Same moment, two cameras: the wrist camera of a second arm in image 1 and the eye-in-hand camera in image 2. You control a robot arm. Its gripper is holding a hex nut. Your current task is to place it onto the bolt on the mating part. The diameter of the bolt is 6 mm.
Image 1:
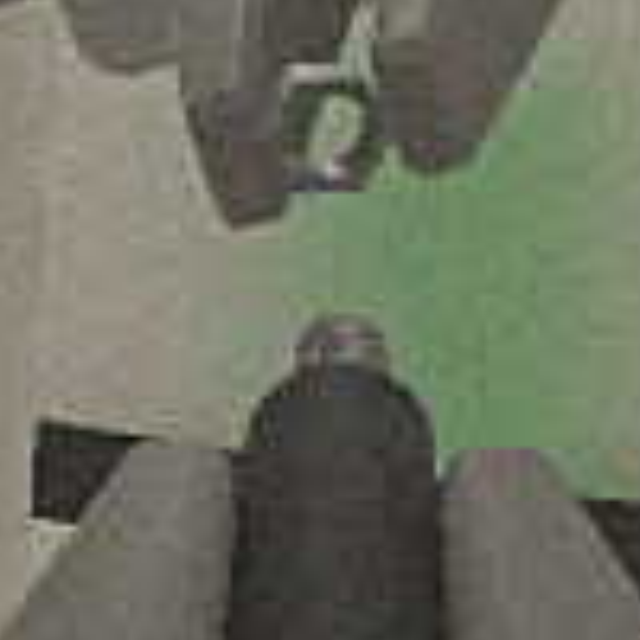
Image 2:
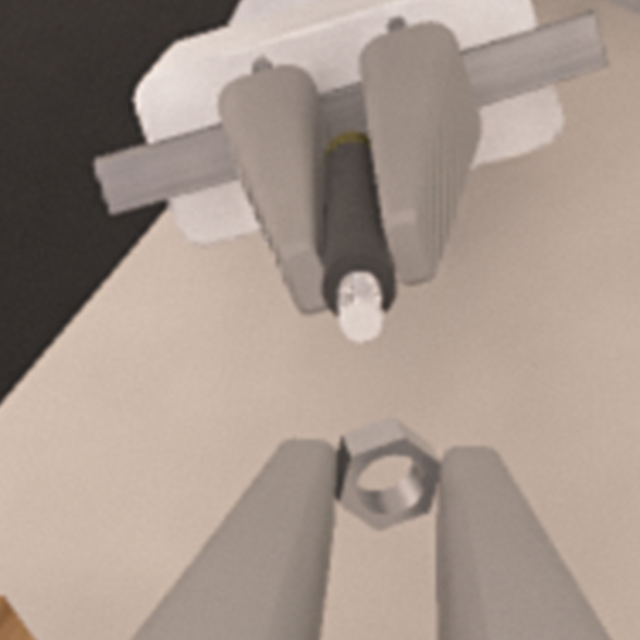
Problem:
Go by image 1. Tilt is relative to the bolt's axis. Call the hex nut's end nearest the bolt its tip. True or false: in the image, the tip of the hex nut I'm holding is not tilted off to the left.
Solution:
True
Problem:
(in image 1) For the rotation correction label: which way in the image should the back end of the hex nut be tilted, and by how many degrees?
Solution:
Right, 10°
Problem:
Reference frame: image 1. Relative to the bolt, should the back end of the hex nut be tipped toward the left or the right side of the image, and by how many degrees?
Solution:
Toward the right side, 10 degrees
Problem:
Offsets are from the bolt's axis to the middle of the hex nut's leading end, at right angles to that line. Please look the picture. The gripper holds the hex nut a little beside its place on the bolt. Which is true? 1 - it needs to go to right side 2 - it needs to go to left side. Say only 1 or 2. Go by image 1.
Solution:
1
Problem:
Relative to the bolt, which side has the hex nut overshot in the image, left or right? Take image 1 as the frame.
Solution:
Left
